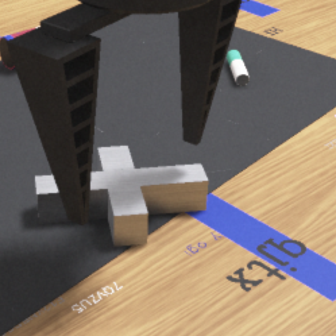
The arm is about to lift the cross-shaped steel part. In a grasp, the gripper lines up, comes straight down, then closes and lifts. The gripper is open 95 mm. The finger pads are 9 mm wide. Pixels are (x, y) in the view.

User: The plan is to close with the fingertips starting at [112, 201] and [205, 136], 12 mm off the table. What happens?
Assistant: A finger hits the cross-shaped steel part on the way in.
